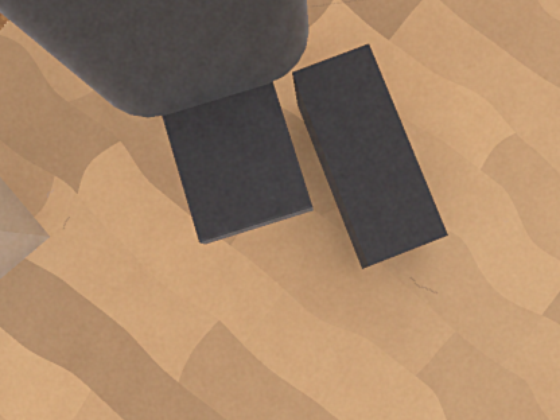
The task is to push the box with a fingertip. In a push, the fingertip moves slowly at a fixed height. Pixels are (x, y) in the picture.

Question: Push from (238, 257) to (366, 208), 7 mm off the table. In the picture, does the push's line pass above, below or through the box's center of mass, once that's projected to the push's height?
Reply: Below it

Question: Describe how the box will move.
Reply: It slides, and turns counterclockwise by about 15° (seen from above).
